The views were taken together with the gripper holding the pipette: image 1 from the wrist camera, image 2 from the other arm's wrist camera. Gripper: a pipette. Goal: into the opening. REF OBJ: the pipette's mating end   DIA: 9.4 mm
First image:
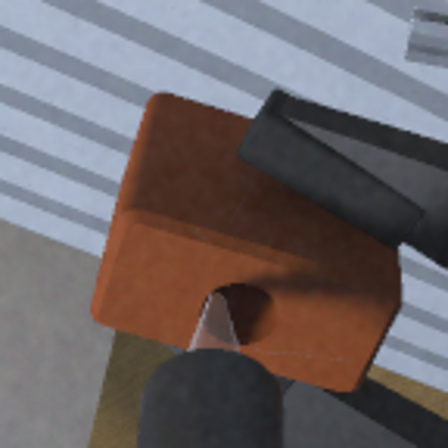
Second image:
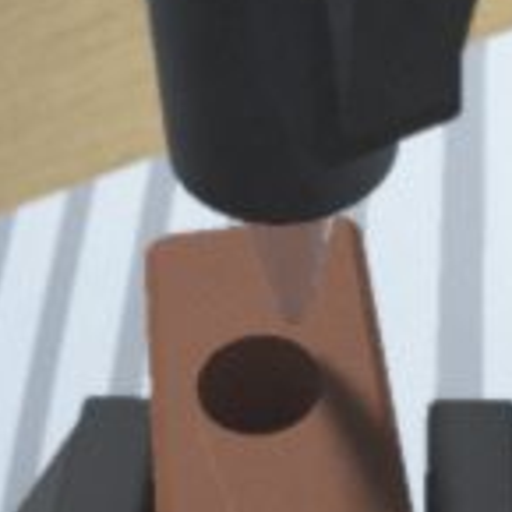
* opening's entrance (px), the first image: x=239, y=314
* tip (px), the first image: x=216, y=298
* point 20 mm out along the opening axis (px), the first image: x=231, y=415
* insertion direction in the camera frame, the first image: [-0.02, -0.63, 0.78]
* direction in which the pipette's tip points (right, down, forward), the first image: [-0.06, -0.63, 0.78]
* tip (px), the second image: x=295, y=318
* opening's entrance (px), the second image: x=259, y=383
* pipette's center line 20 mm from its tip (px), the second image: x=283, y=143
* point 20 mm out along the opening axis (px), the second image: x=234, y=211
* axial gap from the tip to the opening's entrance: 2.8 mm
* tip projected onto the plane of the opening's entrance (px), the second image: x=298, y=339
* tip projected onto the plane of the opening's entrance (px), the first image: x=218, y=285

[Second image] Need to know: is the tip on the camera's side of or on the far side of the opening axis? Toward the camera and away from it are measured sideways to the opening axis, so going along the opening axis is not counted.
far side

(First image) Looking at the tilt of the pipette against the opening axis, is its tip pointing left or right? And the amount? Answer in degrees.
left, 2°

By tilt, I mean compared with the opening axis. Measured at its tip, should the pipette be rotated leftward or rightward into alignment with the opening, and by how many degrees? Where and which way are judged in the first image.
Rightward, 2°

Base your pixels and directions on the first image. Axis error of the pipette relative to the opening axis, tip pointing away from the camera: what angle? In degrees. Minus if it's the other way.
0
